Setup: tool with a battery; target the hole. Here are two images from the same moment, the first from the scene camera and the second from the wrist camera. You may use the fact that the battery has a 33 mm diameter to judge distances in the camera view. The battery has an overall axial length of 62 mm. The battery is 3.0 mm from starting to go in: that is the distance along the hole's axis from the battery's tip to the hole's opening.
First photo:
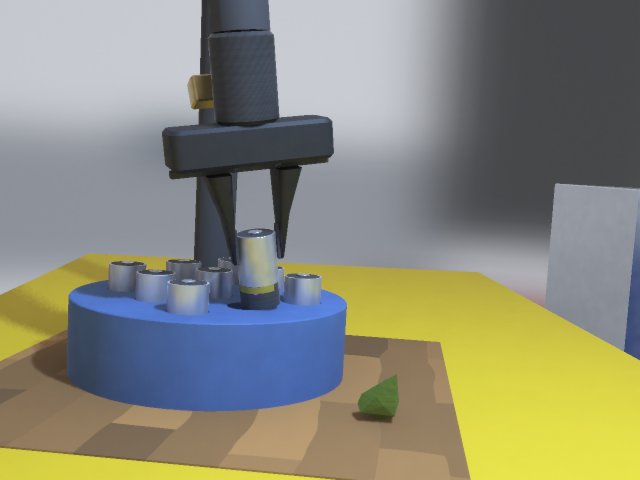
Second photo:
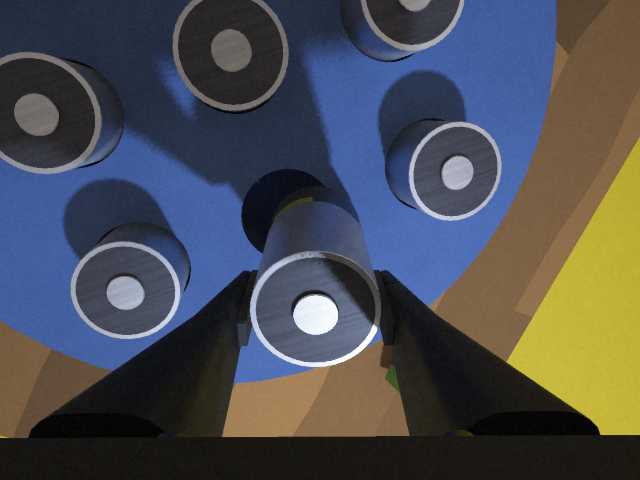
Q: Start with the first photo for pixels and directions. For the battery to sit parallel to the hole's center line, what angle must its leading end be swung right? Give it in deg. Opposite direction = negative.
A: -7

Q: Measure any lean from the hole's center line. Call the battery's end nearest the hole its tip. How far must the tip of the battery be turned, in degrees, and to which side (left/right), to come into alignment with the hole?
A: 7 degrees, left
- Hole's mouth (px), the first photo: (247, 306)
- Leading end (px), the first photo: (260, 303)
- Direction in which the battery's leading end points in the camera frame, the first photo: [0.05, 0.97, 0.25]
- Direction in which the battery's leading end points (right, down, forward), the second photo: [-0.01, -0.36, 0.93]
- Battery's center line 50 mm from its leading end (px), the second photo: (315, 291)
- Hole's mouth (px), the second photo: (288, 215)
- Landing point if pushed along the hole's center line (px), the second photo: (314, 227)
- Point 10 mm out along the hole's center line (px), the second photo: (291, 221)

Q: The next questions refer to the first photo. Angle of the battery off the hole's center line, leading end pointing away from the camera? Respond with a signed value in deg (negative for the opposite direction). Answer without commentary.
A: +8

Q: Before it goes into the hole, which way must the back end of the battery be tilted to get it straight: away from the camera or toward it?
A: The back end must be tilted 8° away from the camera.
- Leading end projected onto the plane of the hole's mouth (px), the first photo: (260, 307)
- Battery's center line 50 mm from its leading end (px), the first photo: (256, 245)
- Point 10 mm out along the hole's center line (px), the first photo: (248, 294)
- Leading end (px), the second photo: (315, 229)

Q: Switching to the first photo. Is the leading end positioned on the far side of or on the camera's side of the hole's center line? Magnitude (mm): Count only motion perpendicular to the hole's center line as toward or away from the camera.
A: Camera's side, 1.9 mm
